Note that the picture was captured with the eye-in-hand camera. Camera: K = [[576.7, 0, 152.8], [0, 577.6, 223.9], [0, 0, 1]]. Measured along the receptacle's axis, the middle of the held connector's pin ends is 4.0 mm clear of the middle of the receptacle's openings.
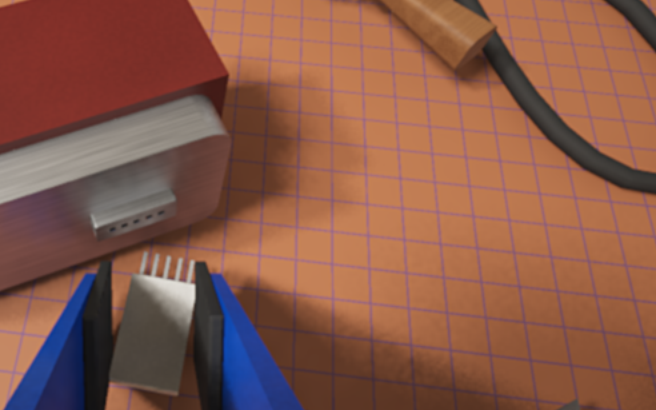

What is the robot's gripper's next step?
Tilt the held connector's rear end 31.5° right and 5.8° farther from the camera, pivoting on its leading end. Move the held connector 3.3 mm left and 14.6 mm closer to the camera. Then push it straight in.
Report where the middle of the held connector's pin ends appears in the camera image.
(169, 256)
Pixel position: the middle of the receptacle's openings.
(136, 221)
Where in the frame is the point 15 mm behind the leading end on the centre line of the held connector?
(155, 323)
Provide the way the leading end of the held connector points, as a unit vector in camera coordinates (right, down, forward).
[0.19, -0.88, 0.43]
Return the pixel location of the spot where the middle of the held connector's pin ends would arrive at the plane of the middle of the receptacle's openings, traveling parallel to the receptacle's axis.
(162, 241)
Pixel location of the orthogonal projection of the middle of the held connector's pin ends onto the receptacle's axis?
(144, 238)
